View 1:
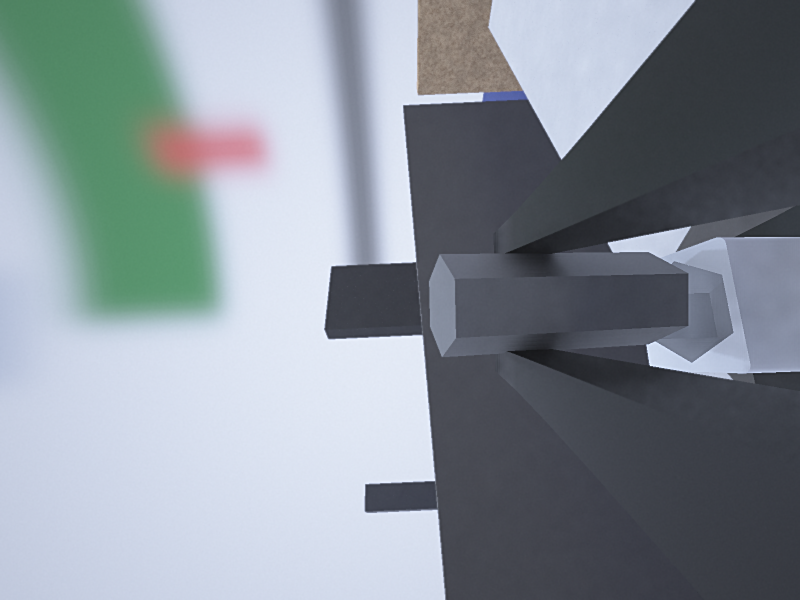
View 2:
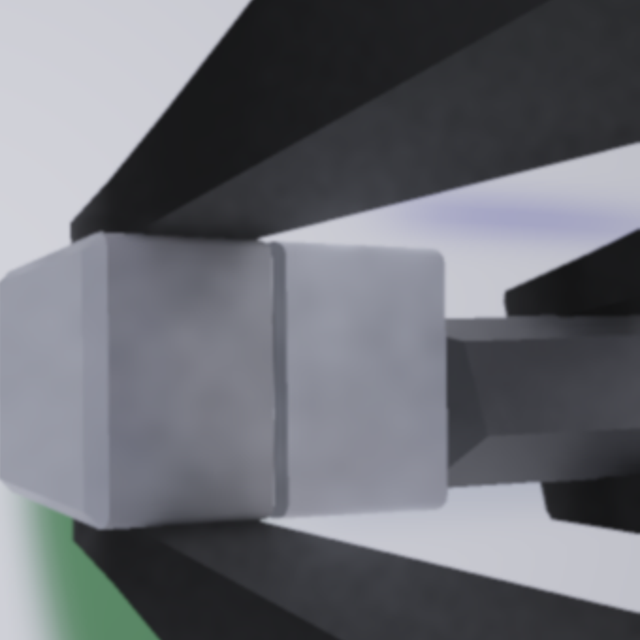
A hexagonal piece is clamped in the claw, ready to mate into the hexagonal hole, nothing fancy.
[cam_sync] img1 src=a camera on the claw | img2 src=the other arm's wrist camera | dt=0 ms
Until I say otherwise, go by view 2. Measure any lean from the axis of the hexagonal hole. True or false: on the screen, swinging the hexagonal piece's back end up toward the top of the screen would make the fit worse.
True
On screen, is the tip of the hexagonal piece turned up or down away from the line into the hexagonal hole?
down
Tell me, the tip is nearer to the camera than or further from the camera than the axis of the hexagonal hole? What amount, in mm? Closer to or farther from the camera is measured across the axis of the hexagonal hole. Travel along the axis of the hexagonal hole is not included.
nearer, 0.7 mm
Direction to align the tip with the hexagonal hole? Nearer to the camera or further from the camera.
further
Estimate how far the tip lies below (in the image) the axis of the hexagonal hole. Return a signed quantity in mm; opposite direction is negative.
+3.5
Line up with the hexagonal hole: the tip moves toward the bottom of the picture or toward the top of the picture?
up
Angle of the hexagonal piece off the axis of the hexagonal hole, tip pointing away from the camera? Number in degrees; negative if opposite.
+5
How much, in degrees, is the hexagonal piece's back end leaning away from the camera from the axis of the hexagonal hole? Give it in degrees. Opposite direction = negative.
-5
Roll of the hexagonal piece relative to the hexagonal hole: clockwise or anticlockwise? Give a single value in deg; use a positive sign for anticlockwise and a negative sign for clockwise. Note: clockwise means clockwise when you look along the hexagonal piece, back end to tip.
-12
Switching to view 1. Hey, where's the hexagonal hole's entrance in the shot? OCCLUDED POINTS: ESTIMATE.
(682, 310)
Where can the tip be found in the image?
(648, 298)
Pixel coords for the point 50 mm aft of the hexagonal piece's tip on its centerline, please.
(473, 304)
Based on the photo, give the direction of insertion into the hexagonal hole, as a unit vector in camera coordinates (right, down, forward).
[1.00, -0.02, 0.07]
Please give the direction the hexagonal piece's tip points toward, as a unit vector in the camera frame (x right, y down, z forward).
[0.99, -0.03, 0.16]
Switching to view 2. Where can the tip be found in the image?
(401, 402)
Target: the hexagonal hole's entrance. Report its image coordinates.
(339, 379)
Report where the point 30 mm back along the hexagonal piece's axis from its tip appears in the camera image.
(579, 394)
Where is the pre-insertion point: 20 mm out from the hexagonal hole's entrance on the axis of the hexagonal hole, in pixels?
(450, 378)
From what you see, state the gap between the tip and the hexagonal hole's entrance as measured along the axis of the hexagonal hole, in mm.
10.0 mm
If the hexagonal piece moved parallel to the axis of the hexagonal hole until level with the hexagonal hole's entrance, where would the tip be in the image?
(344, 403)
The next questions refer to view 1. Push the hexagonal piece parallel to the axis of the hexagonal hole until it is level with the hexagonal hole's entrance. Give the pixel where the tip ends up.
(682, 297)
